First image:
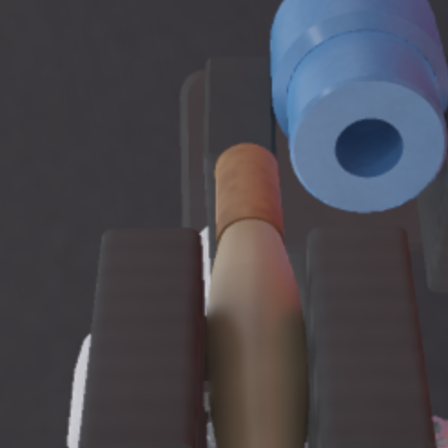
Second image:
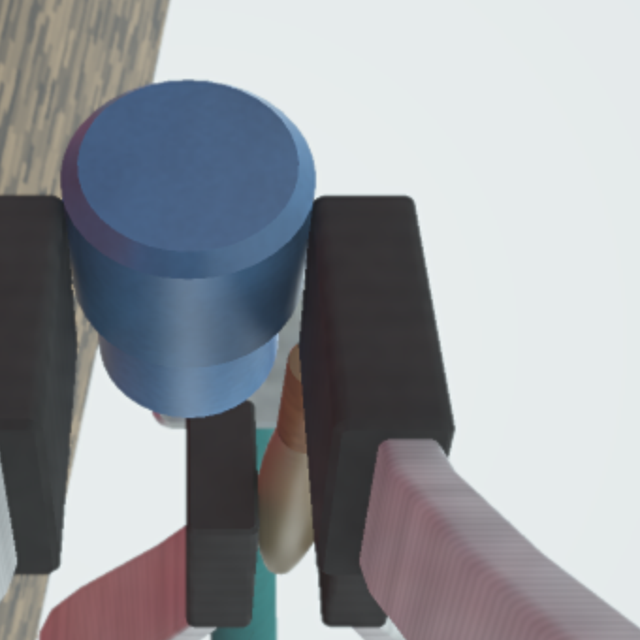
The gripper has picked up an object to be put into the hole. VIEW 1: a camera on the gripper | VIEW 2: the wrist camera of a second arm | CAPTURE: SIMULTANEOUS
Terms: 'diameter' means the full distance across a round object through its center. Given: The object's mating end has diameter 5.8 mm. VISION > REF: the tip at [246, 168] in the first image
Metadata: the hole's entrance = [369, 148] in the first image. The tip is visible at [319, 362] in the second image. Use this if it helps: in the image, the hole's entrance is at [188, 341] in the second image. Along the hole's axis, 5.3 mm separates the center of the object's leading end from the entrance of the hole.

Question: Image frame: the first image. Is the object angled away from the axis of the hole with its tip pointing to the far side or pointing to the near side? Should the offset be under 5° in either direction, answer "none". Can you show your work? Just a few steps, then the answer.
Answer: If it were straight, the object would be seen about 32° from end-on
It's seen about 34° from end-on
Its back end leans 34 - 32 = 2° to the far side, so its tip points to the near side
Final answer: none

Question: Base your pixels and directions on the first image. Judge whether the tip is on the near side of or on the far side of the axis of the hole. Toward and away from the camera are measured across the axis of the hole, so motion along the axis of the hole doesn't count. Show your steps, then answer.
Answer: Tip at [246, 168], hole at [369, 148]
Gap along the axis ≈ 5.3 mm
Pushed straight in, it lands at [246, 139]
Its miss has a component of 19.0 px to the near side
Scale that way ≈ 8.97 px/mm
Offset = 19.0 / 8.97 = 2.1 mm
Final answer: near side

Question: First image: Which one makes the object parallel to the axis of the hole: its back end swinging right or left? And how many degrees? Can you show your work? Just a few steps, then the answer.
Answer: Tip at [246, 168]
30 mm back along its center line: [258, 391]
If it were straight, that would be at [247, 381]
The difference has a component of 9.8 px right
At about 13.3 px/mm, that's 9.8 / 13.3 = 0.7 mm
Its back end leans asin(0.7 / 30) = 1° that way, so its tip points left
Final answer: left, 1°
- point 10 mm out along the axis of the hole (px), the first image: [377, 205]
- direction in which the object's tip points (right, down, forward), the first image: [-0.04, -0.67, 0.74]
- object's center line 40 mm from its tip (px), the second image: [281, 551]
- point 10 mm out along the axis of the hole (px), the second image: [188, 399]
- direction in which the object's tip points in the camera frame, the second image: [0.03, -0.56, -0.83]
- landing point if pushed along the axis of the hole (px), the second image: [324, 330]
